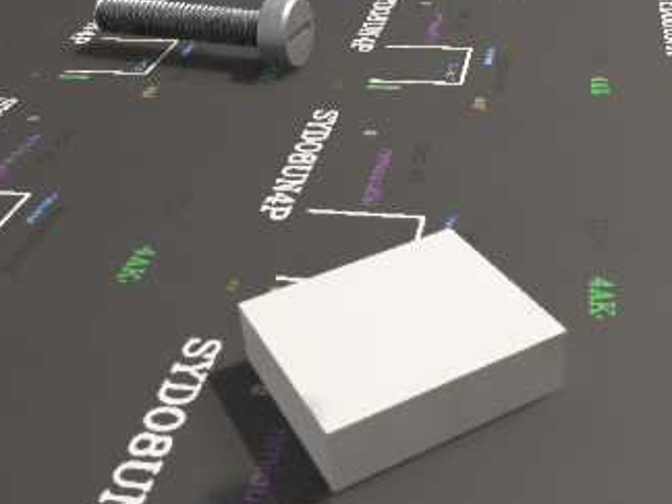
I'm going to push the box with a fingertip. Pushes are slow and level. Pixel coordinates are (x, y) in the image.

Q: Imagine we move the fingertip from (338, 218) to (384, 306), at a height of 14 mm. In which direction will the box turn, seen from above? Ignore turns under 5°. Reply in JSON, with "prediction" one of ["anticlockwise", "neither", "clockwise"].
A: {"prediction": "neither"}
